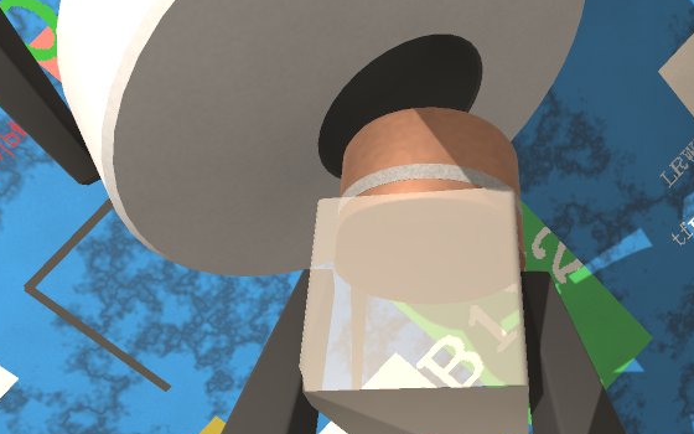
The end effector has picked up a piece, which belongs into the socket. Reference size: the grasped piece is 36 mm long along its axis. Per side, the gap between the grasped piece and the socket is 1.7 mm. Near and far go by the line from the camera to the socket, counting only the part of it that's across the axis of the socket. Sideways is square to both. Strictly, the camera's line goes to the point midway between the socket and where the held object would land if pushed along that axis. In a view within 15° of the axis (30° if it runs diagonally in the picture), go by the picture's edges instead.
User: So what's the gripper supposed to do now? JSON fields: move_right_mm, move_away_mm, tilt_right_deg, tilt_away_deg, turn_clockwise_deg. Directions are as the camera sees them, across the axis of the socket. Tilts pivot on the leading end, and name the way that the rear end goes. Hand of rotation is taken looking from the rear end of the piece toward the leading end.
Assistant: {"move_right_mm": 1.2, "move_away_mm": 1.7, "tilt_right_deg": 30, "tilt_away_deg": 13, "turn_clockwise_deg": 0}
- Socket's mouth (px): (404, 114)
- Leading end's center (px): (430, 160)
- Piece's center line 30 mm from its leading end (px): (428, 365)
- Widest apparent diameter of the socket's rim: 186 px
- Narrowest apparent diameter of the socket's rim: 104 px
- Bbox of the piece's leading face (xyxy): [348, 107, 512, 202]
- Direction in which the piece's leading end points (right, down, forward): [0.00, -0.86, 0.50]
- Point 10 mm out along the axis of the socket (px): (439, 159)
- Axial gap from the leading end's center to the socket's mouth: 10.1 mm
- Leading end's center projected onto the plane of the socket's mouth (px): (394, 114)
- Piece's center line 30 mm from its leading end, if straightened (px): (560, 327)
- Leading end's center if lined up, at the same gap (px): (440, 159)
